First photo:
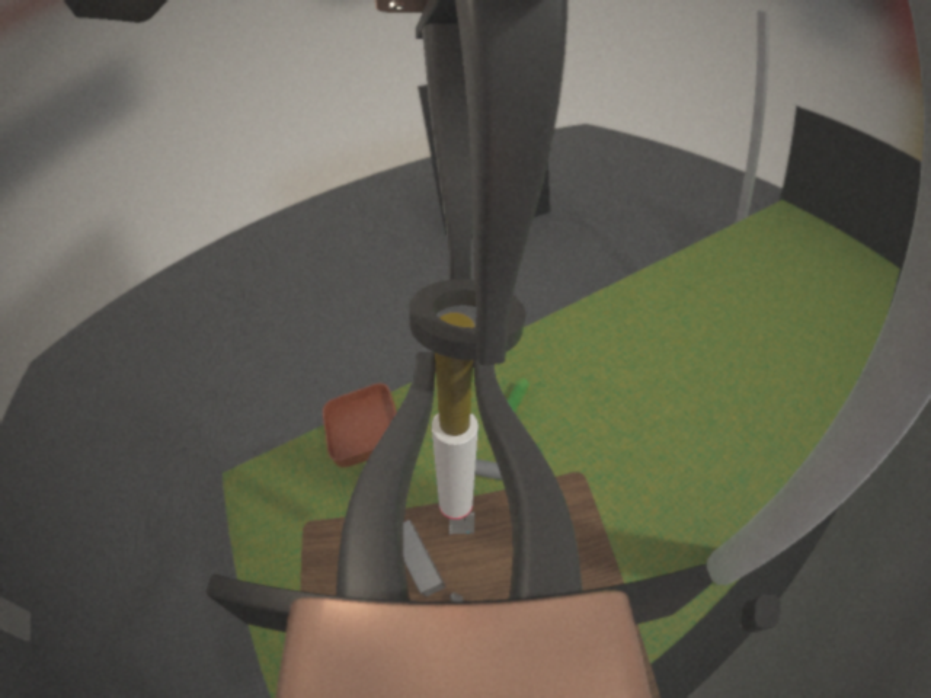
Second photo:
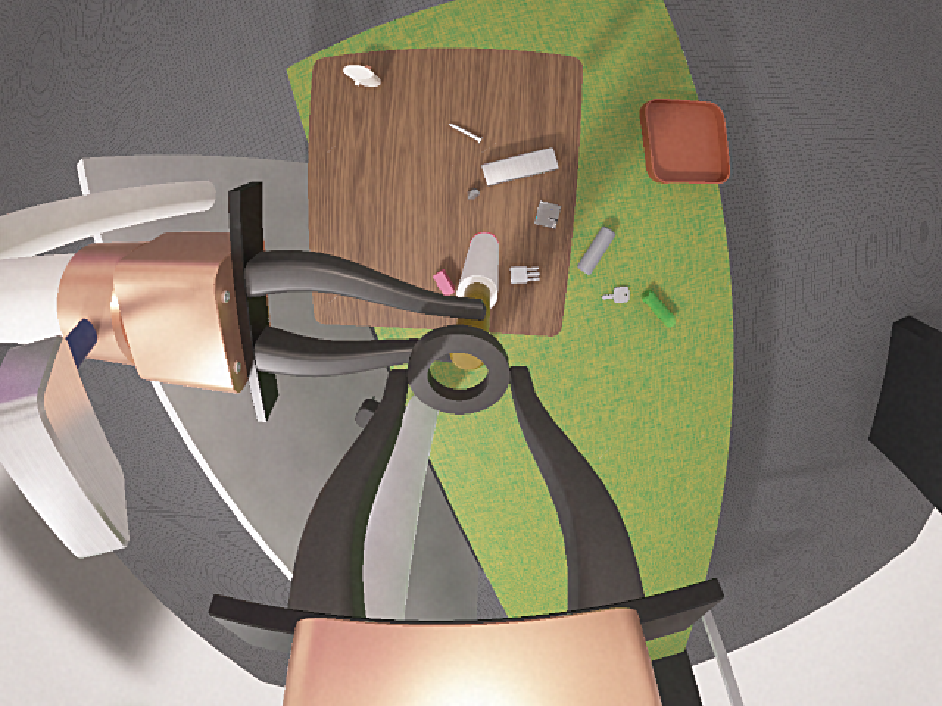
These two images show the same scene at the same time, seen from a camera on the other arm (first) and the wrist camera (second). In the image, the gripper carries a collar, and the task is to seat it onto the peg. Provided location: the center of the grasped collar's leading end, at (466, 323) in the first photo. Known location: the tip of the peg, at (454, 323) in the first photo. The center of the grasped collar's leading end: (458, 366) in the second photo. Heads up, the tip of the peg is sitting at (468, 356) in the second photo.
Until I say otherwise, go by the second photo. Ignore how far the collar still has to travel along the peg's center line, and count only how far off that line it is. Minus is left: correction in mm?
3.0 mm
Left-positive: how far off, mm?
3.0 mm
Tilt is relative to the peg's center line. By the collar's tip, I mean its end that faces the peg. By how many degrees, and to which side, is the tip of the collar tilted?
4° to the left
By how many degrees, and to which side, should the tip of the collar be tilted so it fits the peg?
4° to the right
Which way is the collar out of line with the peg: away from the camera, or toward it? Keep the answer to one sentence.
It is out of line away from the camera.
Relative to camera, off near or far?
Far
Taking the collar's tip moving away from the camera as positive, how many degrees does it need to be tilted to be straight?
3°
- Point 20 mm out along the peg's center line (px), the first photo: (454, 276)
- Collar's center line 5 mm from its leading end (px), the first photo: (467, 312)
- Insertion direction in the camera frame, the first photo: [-0.02, 0.73, 0.68]
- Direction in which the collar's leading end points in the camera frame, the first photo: [-0.07, 0.78, 0.63]
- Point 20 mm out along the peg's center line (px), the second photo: (463, 386)
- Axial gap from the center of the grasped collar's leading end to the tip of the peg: 2.0 mm
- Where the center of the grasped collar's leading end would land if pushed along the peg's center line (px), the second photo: (459, 364)
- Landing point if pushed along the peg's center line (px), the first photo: (466, 328)
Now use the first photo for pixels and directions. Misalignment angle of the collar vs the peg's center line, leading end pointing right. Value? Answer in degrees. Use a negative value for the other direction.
-3
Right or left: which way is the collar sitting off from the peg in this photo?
right
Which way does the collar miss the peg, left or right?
right
